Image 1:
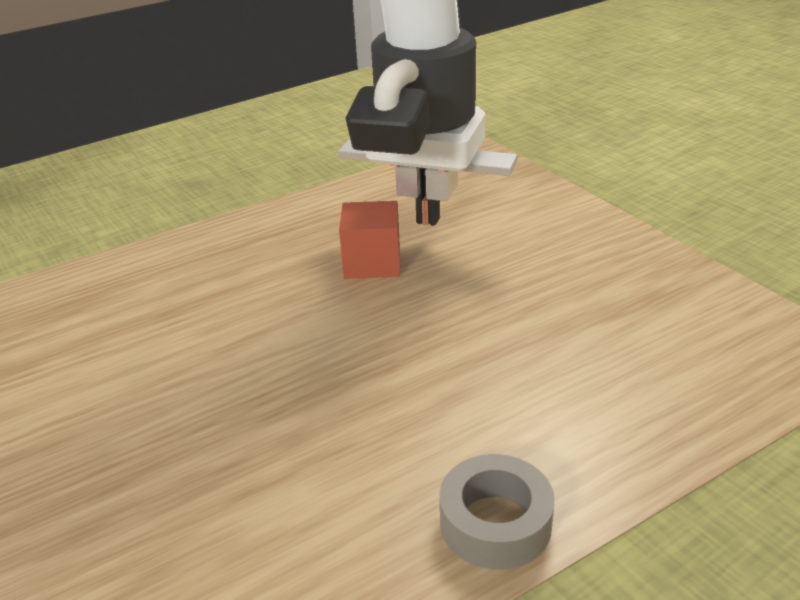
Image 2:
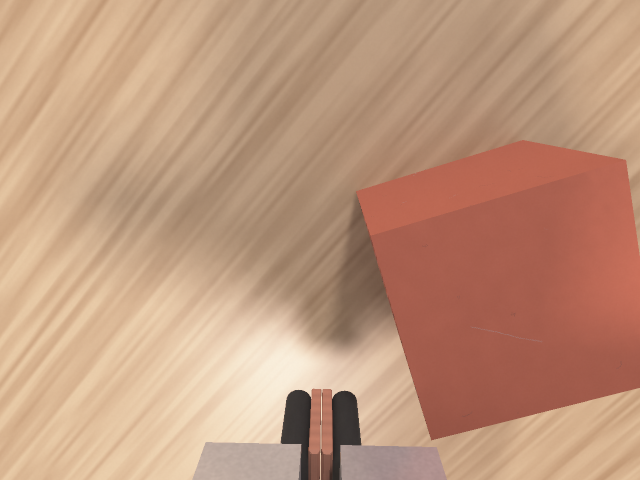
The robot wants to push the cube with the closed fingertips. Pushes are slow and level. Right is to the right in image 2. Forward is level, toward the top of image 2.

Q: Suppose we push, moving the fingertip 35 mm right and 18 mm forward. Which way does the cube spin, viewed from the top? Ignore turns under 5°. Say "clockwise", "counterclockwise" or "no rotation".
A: counterclockwise

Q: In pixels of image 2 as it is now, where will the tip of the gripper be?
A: [489, 344]

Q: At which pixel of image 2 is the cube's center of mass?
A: [482, 271]
